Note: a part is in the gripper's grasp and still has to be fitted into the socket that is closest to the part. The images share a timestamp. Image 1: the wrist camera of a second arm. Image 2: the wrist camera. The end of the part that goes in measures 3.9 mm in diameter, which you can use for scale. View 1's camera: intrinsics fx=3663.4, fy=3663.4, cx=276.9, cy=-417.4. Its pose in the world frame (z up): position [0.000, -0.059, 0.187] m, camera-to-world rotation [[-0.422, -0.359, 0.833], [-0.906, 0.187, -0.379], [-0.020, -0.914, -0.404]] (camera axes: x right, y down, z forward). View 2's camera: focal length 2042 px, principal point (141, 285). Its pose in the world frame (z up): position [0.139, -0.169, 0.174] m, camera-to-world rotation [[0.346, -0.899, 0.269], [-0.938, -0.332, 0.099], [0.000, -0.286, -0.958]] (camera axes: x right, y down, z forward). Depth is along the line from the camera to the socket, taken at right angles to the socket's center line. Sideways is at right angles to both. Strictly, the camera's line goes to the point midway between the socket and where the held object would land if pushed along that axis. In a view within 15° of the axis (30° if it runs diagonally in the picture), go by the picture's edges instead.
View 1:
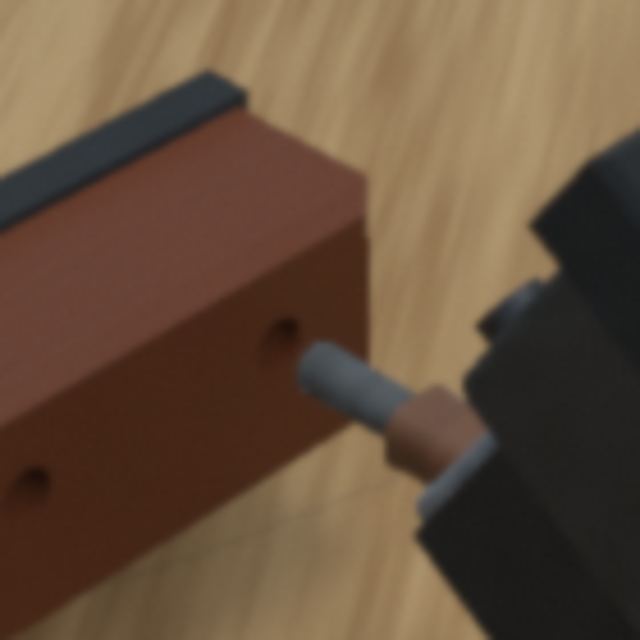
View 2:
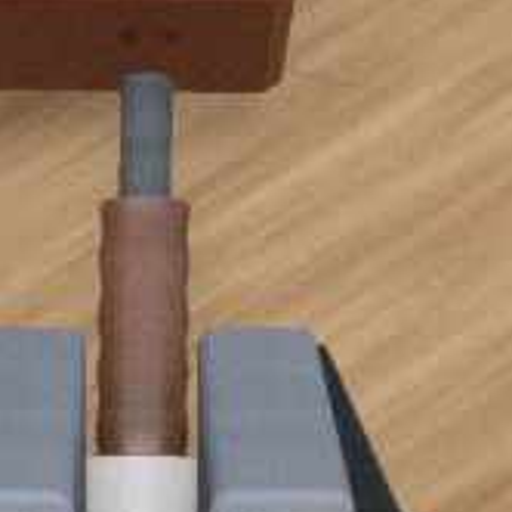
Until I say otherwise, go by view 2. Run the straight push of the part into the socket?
Yes. It's lined up and straight, so slide it straight in.
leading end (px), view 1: (315, 366)
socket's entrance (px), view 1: (279, 344)
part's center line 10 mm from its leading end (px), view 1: (417, 426)
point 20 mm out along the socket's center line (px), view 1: (486, 466)
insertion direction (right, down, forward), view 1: [-0.70, -0.28, 0.66]
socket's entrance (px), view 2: (147, 36)
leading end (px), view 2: (146, 81)
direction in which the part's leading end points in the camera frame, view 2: [0.01, -0.96, 0.29]
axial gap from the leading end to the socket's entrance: 4 mm
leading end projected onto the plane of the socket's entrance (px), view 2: (147, 36)
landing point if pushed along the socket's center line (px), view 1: (279, 345)
